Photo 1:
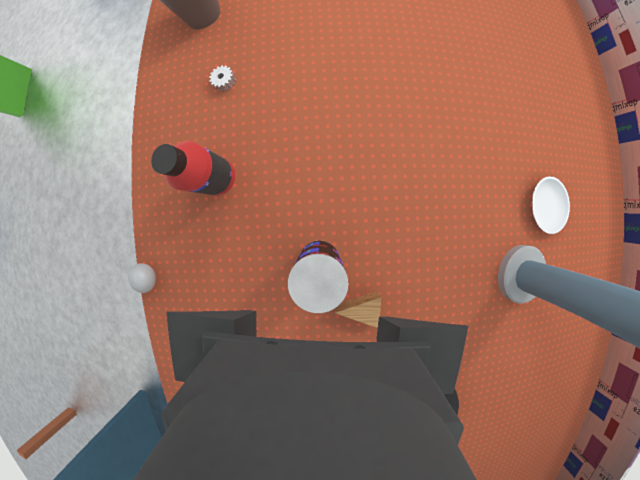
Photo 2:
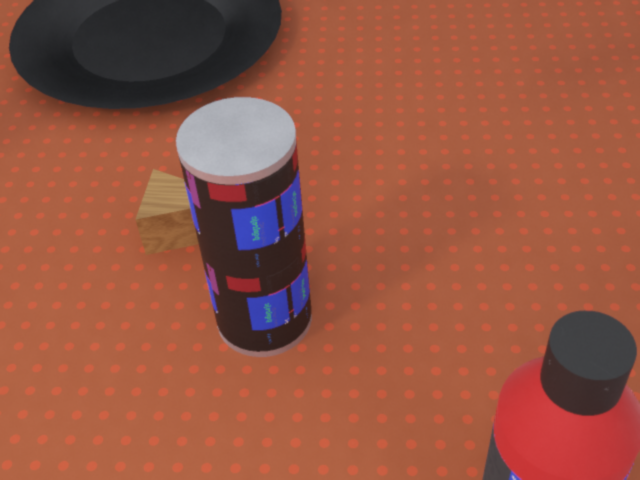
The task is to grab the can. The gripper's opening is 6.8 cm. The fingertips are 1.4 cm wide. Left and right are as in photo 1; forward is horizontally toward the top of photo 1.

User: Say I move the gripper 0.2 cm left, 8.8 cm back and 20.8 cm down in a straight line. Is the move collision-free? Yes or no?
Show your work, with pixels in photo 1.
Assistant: Path of the gripper's tip: (317, 326) to (318, 329)
Height above the table: 23.1 cm to 2.3 cm
Nothing is in the way.
Answer: Yes
